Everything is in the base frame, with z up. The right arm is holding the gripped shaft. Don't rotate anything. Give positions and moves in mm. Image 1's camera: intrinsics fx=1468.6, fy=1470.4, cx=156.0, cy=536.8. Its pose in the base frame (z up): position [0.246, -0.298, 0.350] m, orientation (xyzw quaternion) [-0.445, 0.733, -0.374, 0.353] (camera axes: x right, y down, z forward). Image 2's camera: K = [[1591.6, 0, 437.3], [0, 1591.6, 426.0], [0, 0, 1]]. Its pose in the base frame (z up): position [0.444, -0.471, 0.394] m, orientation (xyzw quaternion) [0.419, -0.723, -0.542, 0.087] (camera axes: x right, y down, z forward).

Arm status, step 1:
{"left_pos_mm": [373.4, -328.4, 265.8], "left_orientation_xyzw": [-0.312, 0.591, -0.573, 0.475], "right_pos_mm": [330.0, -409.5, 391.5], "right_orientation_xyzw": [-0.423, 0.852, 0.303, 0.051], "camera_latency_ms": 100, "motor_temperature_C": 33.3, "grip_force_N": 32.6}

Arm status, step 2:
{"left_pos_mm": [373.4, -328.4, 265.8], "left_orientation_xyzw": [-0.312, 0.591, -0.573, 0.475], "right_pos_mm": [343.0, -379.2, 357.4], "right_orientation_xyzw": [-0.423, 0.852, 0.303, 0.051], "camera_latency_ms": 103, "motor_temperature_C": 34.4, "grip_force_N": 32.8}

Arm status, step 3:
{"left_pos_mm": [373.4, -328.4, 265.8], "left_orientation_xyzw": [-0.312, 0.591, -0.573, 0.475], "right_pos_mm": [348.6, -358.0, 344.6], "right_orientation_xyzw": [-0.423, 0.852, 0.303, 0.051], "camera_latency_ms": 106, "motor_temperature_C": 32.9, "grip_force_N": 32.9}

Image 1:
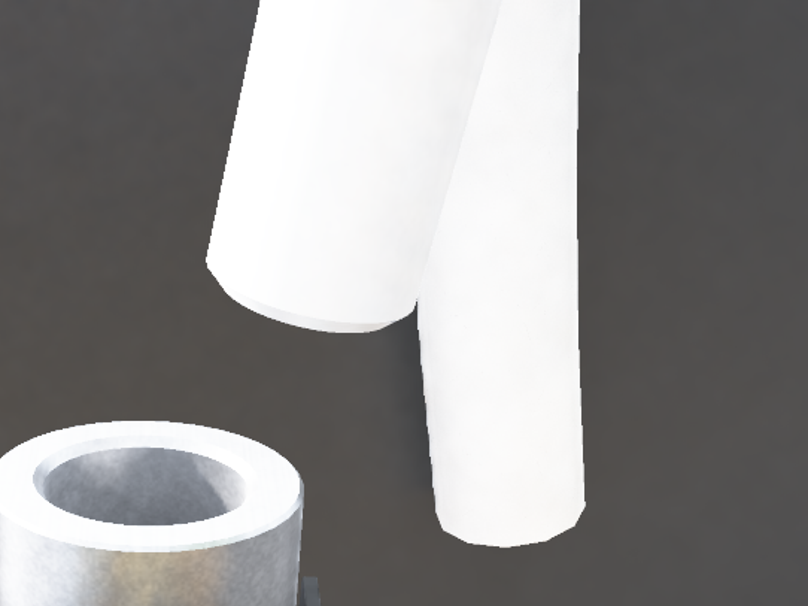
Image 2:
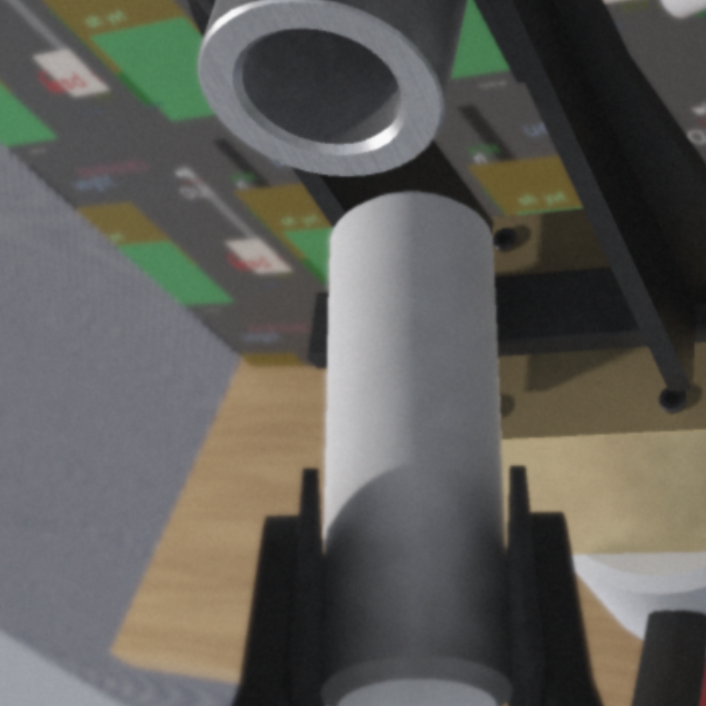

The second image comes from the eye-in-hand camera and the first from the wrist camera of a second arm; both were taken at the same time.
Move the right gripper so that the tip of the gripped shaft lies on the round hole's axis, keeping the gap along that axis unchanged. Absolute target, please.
[357.7, -347.5, 347.1]
